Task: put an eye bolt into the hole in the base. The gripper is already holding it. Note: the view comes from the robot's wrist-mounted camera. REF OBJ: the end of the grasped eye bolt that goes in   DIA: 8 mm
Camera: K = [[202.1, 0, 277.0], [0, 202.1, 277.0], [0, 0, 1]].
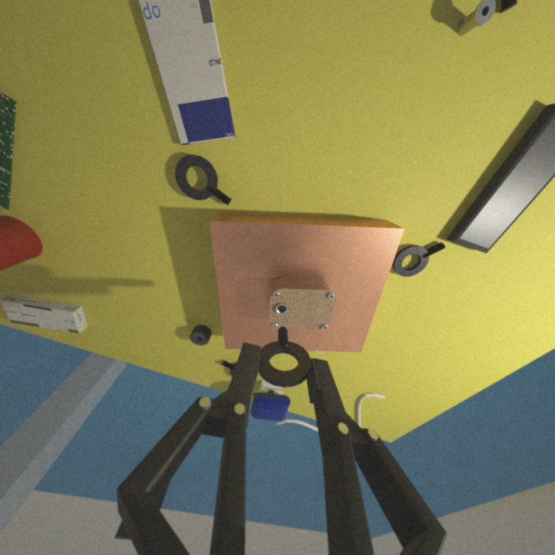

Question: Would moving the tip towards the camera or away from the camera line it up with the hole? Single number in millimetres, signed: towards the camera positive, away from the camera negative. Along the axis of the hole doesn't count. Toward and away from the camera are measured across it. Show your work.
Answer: Tip at [282, 330], hole at [281, 309]
Gap along the axis ≈ 27.1 mm
Pushed straight in, it lands at [282, 309]
Its miss has a component of 0.1 px towards the camera
Scale that way ≈ 0.85 px/mm
Offset = 0.1 / 0.85 = 0.1 mm
Answer: -0.1
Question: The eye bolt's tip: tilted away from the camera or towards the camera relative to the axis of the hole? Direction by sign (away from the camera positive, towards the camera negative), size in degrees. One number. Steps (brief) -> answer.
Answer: Tip at [282, 330]
50 mm back along its center line: [284, 383]
If it were straight, that would be at [284, 390]
The difference has a component of 6.3 px towards the camera
At about 1.03 px/mm, that's 6.3 / 1.03 = 6.1 mm
Its tail end leans asin(6.1 / 50) = 7° that way, so its tip points away from the camera
Answer: +7
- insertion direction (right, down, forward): [0.00, -0.49, 0.87]
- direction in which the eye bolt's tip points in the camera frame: [0.00, -0.38, 0.93]
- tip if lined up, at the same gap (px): [282, 330]
